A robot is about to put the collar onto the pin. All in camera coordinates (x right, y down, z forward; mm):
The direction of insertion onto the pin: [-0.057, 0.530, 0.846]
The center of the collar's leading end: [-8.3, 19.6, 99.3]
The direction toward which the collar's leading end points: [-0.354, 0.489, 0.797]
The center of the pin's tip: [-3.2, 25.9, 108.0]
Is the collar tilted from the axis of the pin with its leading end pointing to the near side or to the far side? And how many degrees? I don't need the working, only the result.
1° to the far side
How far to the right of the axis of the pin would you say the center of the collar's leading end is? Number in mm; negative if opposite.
-5.7
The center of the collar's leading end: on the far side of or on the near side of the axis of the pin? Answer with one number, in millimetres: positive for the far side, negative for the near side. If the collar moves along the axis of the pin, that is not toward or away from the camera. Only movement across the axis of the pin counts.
0.7
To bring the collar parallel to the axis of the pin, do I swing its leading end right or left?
right
